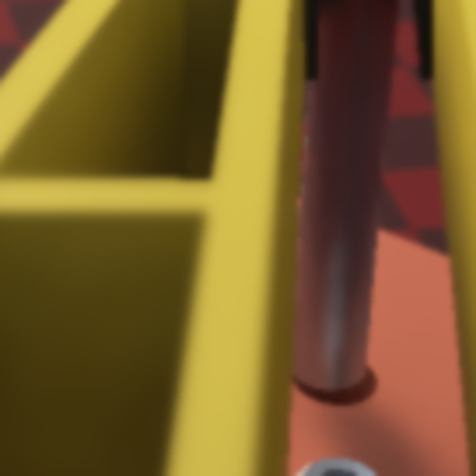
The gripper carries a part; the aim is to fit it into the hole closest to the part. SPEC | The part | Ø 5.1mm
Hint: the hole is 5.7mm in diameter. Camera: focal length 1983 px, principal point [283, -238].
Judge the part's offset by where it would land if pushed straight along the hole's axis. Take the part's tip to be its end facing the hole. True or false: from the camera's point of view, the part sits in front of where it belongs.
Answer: True
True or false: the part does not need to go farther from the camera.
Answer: False
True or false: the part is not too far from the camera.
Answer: True
